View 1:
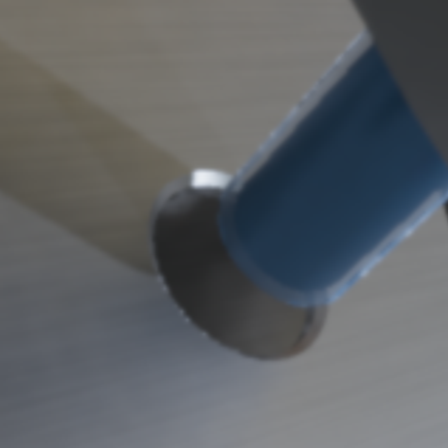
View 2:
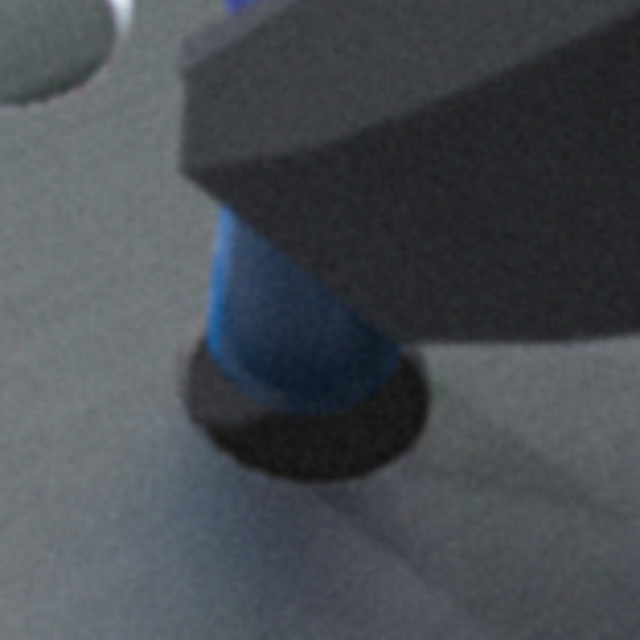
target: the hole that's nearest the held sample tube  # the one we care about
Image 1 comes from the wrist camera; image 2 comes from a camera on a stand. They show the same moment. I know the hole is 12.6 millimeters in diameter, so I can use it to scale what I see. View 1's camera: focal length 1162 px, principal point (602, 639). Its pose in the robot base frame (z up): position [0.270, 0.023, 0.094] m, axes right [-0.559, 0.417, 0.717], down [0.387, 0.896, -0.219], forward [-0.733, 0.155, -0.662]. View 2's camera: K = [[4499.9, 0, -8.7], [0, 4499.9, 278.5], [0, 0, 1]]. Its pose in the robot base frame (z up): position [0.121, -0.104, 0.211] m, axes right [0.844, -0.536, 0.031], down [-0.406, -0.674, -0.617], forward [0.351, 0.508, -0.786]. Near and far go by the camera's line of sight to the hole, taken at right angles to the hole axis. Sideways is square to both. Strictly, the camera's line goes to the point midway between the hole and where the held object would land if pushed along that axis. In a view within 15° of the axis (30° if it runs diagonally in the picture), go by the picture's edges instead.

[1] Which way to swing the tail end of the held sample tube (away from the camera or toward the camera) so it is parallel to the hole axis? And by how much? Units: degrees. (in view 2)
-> Away, 7 deg
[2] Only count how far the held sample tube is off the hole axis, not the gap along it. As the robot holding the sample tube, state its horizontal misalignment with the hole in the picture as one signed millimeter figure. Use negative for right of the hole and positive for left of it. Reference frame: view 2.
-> +0.7 mm
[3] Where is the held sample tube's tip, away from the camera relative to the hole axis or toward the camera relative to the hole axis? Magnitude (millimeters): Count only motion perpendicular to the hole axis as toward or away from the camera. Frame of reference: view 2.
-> Toward, 0.2 mm
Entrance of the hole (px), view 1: (243, 266)
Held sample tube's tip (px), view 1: (278, 247)
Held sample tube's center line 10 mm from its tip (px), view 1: (363, 162)
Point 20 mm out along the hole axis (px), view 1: (416, 120)
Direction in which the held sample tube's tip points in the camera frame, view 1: [-0.71, 0.33, 0.62]
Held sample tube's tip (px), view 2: (303, 338)
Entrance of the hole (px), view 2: (311, 378)
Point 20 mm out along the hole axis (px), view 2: (347, 127)
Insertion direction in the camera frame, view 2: [-0.03, 0.62, 0.79]
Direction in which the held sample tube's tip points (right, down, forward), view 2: [-0.02, 0.52, 0.85]
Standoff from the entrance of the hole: 3.5 mm
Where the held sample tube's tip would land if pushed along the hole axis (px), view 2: (297, 379)
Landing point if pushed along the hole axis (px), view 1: (252, 269)
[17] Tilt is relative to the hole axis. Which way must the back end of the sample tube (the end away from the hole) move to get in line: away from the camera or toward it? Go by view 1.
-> Toward it
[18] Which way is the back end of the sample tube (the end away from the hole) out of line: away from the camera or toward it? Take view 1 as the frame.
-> Away from the camera
